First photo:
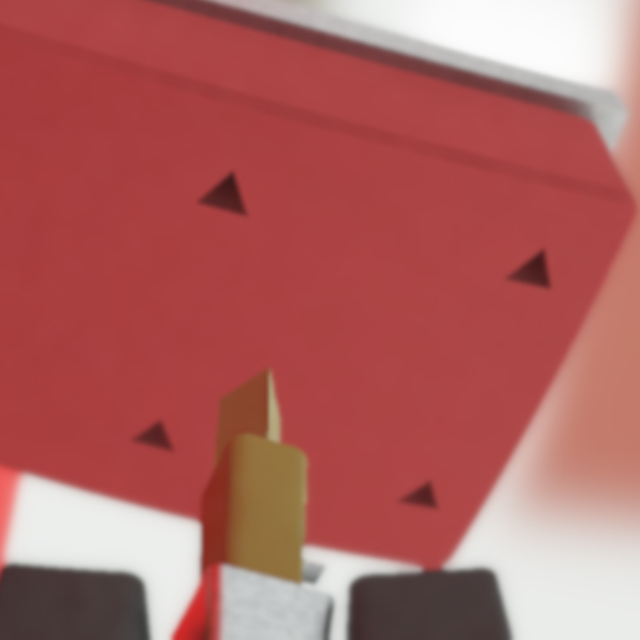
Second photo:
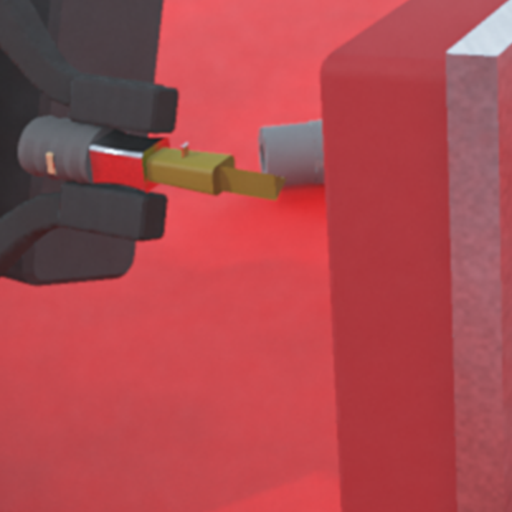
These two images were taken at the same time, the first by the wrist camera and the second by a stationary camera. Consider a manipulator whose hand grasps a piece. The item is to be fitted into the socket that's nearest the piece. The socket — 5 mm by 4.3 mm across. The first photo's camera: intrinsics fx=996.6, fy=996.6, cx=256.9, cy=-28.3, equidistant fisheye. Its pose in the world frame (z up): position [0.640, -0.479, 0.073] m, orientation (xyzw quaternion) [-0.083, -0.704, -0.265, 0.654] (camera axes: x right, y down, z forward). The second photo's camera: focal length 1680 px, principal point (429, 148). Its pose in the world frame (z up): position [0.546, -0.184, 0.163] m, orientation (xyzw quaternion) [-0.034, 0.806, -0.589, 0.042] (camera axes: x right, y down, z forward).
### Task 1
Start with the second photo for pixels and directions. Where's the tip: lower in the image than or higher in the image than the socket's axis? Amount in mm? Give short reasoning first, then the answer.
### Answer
Tip at (279, 184), socket at (436, 228)
Gap along the axis ≈ 25.0 mm
Pushed straight in, it lands at (434, 196)
Its miss has a component of 31.0 px up in the image
Scale that way ≈ 6.69 px/mm
Offset = 31.0 / 6.69 = 4.6 mm
So: 4.6 mm higher

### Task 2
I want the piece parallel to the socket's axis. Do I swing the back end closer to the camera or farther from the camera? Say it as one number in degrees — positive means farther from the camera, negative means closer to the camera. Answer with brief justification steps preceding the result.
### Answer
Tip at (279, 184)
30 mm back along its center line: (115, 157)
If it were straight, that would be at (104, 170)
The difference has a component of 9.0 px farther from the camera
At about 3.0 px/mm, that's 9.0 / 3.0 = 3.0 mm
Its back end leans asin(3.0 / 30) = 6° that way, so its tip points closer to the camera
So: -6

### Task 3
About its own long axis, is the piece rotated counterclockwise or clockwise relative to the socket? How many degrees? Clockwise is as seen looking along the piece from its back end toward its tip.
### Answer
6° clockwise

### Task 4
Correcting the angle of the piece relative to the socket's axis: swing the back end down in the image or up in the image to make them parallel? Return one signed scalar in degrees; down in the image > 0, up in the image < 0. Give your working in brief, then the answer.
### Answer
Tip at (279, 184)
30 mm back along its center line: (115, 157)
If it were straight, that would be at (104, 170)
The difference has a component of 13.9 px up in the image
At about 6.27 px/mm, that's 13.9 / 6.27 = 2.2 mm
Its back end leans asin(2.2 / 30) = 4° that way, so its tip points down in the image
So: 4

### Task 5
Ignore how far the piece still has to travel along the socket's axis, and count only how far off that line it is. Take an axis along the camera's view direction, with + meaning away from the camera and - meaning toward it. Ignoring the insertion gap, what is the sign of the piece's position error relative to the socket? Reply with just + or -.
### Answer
-
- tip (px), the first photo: (256, 393)
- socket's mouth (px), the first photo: (225, 196)
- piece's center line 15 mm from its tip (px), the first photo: (251, 538)
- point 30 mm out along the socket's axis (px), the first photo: (174, 418)
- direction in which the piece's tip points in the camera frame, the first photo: [0.02, -0.18, 0.98]
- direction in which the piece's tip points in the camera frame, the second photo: [0.91, 0.13, -0.39]
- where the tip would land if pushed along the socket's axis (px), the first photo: (278, 214)

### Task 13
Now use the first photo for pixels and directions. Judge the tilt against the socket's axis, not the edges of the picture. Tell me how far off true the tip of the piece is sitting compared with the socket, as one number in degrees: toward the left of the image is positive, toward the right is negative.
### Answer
3°

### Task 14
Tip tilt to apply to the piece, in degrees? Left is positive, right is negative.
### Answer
-3°

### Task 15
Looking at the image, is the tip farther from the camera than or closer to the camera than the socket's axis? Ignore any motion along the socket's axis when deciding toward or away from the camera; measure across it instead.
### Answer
farther
